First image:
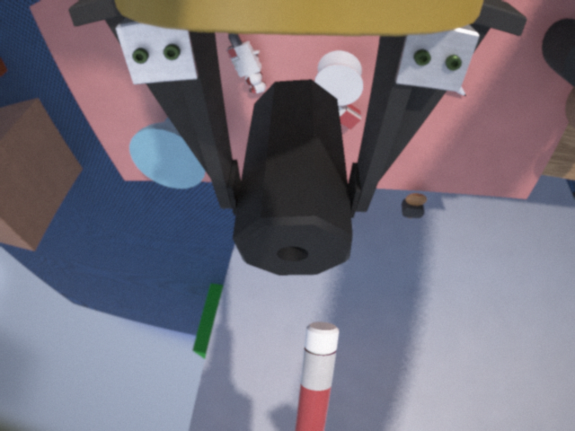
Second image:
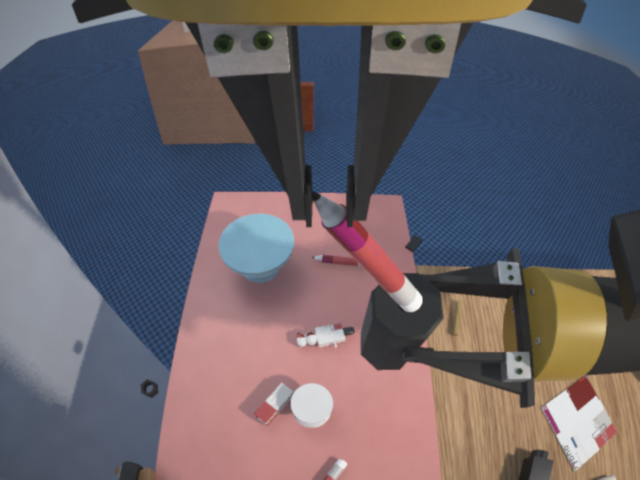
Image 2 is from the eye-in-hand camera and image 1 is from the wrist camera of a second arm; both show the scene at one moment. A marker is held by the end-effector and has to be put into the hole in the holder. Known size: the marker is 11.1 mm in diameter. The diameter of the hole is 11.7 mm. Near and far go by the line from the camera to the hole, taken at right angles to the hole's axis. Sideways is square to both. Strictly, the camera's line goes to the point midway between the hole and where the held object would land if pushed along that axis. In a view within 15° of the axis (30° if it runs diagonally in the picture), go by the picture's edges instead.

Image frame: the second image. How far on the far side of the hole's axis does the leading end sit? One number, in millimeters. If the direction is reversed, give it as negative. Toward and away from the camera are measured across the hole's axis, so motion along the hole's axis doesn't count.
-11.1
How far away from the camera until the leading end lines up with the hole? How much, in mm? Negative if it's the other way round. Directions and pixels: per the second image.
11.1
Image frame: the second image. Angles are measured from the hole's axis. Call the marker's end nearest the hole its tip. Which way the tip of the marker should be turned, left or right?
It should be turned to the left.
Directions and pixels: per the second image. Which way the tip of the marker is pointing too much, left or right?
It points too much to the right.
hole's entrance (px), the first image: (292, 254)
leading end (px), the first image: (322, 326)
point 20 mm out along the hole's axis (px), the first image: (291, 306)
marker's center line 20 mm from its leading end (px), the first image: (316, 377)
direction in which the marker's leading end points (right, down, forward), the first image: [0.08, -1.00, 0.01]
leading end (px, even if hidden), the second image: (412, 302)
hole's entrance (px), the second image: (407, 303)
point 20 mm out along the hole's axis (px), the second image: (414, 288)
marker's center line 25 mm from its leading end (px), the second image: (391, 279)
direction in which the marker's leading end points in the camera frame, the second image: [0.56, 0.55, 0.62]
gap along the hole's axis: 26.2 mm
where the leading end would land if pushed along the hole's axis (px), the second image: (402, 320)
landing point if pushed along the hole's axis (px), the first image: (321, 258)
